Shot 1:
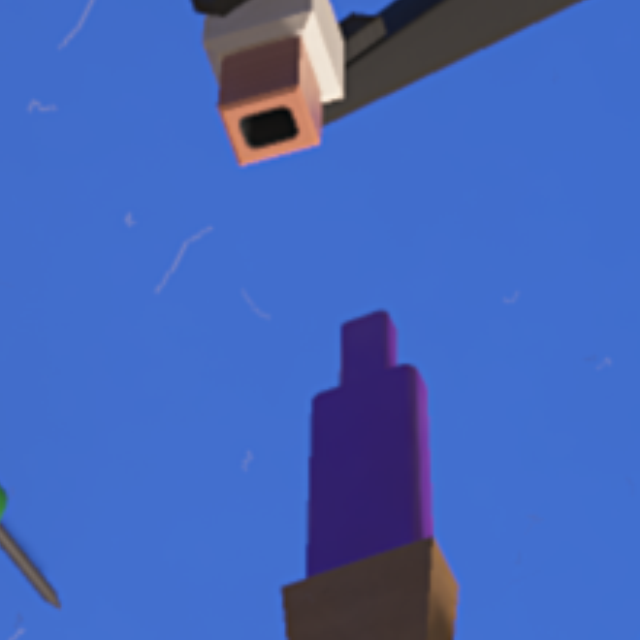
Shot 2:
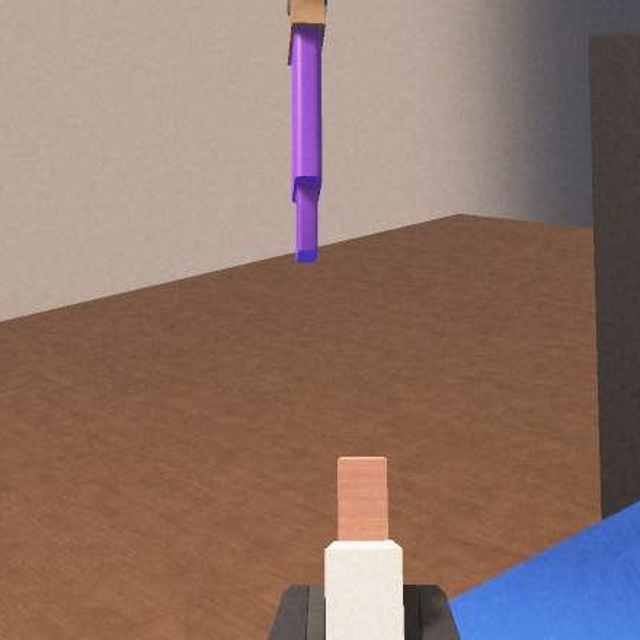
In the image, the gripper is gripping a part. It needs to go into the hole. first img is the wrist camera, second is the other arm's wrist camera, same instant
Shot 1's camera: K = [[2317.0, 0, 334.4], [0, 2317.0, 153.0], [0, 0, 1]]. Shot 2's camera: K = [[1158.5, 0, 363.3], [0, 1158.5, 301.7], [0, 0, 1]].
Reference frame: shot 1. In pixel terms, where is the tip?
(368, 328)
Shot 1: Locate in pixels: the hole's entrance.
(268, 127)
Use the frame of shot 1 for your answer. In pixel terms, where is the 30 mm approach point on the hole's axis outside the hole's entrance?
(256, 315)
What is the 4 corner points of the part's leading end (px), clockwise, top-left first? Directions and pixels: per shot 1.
(338, 323), (386, 306), (398, 332), (351, 349)
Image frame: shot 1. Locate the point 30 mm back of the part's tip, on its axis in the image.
(369, 578)
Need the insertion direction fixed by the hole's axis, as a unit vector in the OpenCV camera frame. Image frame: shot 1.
[0.00, -0.47, 0.88]
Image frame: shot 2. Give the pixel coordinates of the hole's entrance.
(361, 462)
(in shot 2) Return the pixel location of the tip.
(307, 256)
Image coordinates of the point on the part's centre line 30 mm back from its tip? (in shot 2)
(306, 50)
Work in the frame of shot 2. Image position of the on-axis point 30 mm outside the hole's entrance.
(358, 238)
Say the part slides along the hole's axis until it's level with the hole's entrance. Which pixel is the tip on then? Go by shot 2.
(306, 451)
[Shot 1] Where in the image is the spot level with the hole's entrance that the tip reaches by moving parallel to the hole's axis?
(366, 172)
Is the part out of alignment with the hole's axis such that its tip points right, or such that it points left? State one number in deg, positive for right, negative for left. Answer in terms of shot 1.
0.3
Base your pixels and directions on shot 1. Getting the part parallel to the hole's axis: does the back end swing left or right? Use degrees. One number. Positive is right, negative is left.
0.3
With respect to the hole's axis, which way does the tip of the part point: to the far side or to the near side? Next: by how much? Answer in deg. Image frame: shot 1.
near side, 0.5°
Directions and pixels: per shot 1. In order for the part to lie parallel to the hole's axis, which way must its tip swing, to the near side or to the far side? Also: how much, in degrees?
far side, 0.5°
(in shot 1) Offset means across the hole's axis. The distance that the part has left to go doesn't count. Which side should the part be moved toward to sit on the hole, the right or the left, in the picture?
left
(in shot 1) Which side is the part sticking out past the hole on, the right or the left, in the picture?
right
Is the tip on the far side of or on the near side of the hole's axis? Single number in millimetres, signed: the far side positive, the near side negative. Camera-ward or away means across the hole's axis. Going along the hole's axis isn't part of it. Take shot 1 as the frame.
4.1
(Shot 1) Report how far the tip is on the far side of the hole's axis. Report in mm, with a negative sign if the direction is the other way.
4.1
